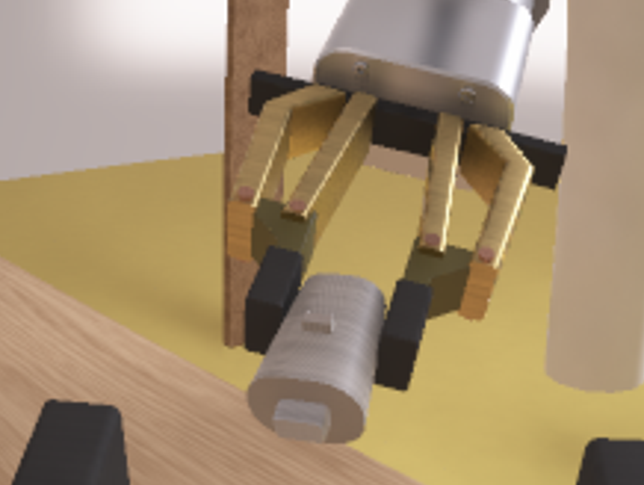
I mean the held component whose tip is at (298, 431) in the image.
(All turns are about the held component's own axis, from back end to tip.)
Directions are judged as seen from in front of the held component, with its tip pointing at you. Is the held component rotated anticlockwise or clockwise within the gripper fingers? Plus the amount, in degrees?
Anticlockwise, 11.6 degrees
